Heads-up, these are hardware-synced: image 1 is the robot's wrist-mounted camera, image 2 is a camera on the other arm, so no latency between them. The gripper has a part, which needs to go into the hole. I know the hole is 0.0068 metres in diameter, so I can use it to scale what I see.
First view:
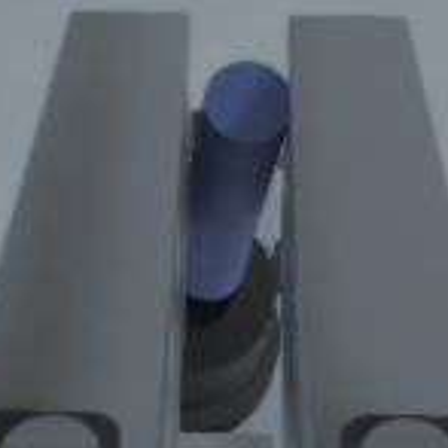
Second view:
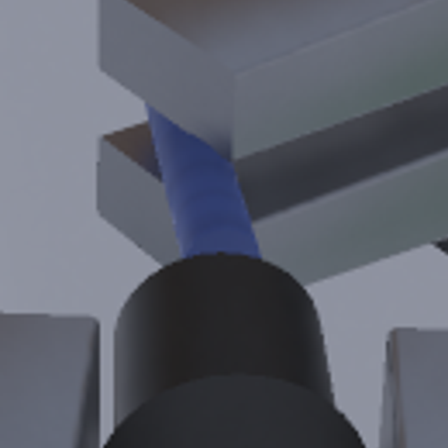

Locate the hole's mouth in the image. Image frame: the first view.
[192, 288]
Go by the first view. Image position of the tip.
[208, 264]
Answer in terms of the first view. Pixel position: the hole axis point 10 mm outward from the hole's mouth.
[195, 256]
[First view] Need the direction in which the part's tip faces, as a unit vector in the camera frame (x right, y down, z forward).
[-0.13, 0.52, 0.84]
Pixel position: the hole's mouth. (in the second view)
[217, 338]
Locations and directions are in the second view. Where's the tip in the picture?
[223, 264]
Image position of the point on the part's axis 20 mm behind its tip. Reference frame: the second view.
[191, 150]
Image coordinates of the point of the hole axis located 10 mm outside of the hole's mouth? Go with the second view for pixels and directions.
[210, 263]
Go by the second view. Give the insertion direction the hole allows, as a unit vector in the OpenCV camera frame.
[0.09, 0.47, -0.88]
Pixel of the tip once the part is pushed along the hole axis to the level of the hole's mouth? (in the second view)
[232, 350]
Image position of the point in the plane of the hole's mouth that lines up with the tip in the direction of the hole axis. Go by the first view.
[204, 300]
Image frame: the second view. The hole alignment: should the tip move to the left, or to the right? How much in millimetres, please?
Left, 0.9 mm
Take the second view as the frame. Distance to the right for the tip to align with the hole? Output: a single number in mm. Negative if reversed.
-0.9
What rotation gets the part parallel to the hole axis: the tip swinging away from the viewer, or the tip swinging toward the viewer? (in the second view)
Away
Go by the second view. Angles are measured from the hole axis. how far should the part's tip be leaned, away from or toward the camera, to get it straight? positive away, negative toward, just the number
+3°
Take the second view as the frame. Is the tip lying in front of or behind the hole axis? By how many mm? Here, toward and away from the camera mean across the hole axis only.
Behind, 1.1 mm
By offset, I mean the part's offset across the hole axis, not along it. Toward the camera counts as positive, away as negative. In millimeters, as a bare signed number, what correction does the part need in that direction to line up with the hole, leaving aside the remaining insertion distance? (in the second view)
1.1
